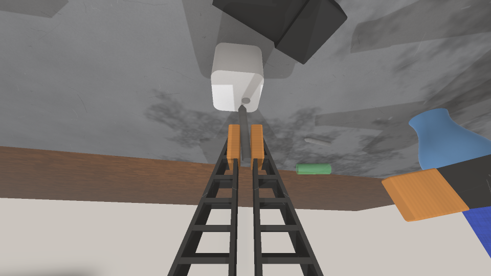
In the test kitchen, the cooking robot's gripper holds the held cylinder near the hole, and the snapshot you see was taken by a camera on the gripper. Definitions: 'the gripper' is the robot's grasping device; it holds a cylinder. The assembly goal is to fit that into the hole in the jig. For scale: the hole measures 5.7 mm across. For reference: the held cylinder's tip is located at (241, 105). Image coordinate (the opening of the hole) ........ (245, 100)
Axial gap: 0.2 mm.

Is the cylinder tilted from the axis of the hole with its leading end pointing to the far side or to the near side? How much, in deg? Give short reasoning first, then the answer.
Leading end at (241, 105)
30 mm back along its center line: (245, 146)
If it were straight, that would be at (241, 144)
The difference has a component of 1.8 px to the far side
At about 0.83 px/mm, that's 1.8 / 0.83 = 2.2 mm
Its back end leans asin(2.2 / 30) = 4° that way, so its leading end points to the near side
Final answer: 4° to the near side
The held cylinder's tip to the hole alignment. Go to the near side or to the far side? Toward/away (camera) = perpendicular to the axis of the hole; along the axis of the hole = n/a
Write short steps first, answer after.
Leading end at (241, 105), hole at (245, 100)
Gap along the axis ≈ 0.2 mm
Pushed straight in, it lands at (241, 105)
Its miss has a component of 4.3 px to the far side
Scale that way ≈ 1.06 px/mm
Offset = 4.3 / 1.06 = 4.1 mm
Final answer: near side
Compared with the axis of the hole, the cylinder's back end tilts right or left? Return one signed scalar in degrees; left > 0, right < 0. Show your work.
Leading end at (241, 105)
30 mm back along its center line: (245, 146)
If it were straight, that would be at (241, 144)
The difference has a component of 4.4 px right
At about 1.73 px/mm, that's 4.4 / 1.73 = 2.5 mm
Its back end leans asin(2.5 / 30) = 5° that way, so its leading end points left
Final answer: -5
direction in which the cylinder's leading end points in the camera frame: [-0.08, -0.89, 0.45]
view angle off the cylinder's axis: 52°
